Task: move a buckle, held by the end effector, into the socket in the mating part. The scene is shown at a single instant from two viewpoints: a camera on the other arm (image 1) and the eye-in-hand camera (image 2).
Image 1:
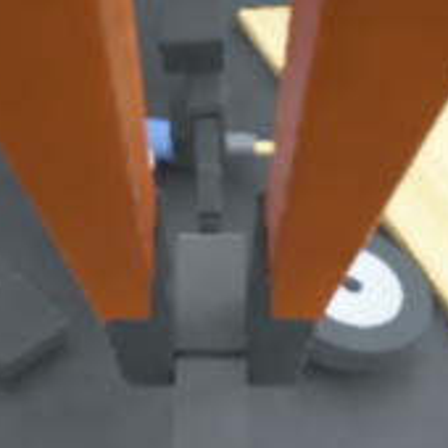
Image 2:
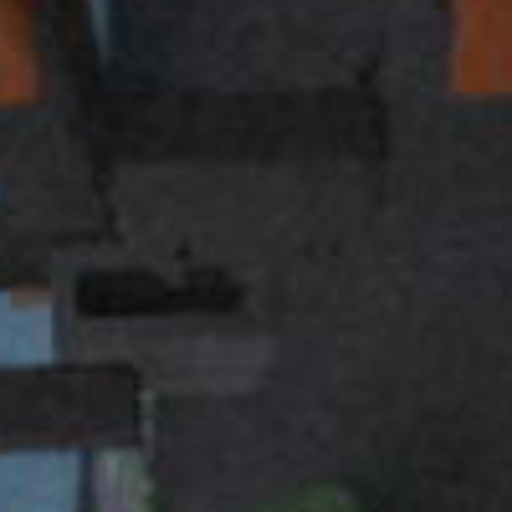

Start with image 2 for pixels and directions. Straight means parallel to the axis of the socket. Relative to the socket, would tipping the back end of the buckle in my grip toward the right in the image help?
Yes
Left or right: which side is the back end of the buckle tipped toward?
Left
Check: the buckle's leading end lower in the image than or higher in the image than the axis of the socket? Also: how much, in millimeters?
Higher, 0.4 mm
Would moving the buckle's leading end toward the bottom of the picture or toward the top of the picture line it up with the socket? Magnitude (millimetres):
Down, 0.4 mm
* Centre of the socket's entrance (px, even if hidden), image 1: (210, 270)
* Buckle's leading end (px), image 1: (210, 233)
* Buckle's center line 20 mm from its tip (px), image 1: (206, 140)
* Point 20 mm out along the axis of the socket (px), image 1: (210, 173)
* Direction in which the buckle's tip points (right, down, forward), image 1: [0.03, 0.96, -0.29]
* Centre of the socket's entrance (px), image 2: (165, 291)
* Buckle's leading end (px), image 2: (246, 262)
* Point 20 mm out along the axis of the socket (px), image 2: (170, 246)
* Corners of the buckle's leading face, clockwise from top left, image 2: (165, 243), (326, 240), (328, 282), (165, 285)
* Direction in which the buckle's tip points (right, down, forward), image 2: [0.00, 0.26, 0.97]
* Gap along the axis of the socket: 12.2 mm
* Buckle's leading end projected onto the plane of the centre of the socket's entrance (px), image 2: (238, 288)
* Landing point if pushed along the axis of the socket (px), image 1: (210, 291)
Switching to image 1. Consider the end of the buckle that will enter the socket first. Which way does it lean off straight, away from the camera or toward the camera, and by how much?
Away from the camera, 4°
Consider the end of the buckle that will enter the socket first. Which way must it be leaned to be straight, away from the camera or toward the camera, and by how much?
Toward the camera, 4°
